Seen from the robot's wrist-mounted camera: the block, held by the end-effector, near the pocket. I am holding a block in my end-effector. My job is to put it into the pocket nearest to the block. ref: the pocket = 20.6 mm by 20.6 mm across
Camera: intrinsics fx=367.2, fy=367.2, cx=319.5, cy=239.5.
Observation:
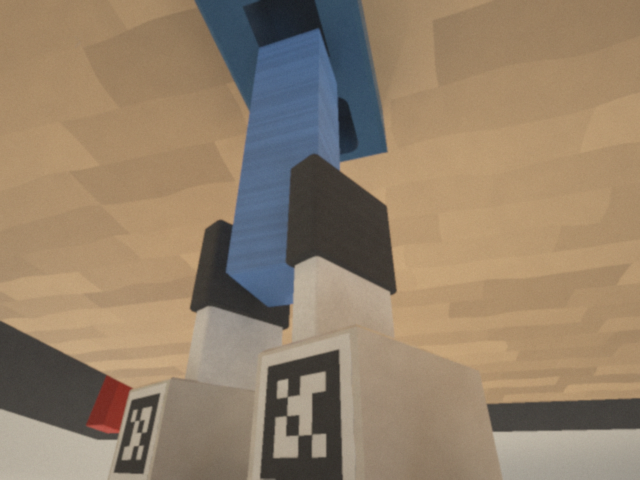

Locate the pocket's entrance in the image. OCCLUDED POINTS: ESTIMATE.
(288, 32)

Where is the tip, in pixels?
(299, 65)

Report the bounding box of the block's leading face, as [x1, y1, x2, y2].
[261, 29, 334, 95]

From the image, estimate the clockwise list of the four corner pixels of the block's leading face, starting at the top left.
(261, 48), (317, 29), (334, 81), (284, 95)

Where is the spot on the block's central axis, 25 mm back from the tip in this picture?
(297, 120)

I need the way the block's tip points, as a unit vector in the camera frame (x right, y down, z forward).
[0.00, -0.85, 0.52]

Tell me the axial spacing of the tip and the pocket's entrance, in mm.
3.2

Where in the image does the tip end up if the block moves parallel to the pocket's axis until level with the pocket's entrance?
(300, 60)

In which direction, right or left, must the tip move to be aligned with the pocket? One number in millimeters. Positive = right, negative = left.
-5.4

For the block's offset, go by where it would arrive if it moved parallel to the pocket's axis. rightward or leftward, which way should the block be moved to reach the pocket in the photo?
leftward

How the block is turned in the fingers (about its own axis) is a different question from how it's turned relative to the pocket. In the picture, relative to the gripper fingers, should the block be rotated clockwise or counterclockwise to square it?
It should be rotated counterclockwise.

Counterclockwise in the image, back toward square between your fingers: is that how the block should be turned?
Yes

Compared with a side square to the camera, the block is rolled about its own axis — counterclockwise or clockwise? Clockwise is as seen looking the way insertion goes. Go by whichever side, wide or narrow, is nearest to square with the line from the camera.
Counterclockwise

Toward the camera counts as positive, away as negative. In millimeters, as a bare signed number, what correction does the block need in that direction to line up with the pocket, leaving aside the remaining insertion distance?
7.2

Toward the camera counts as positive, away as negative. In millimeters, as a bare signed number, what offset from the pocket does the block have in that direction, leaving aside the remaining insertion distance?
-7.2

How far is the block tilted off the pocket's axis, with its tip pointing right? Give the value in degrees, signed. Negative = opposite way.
-5

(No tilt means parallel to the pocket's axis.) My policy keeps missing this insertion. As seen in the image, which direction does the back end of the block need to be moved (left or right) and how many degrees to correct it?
Left, 5 degrees

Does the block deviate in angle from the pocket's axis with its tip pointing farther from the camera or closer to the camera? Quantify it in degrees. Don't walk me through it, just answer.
8° closer

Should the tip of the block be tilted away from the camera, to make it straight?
Yes

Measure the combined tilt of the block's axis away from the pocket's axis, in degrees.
9
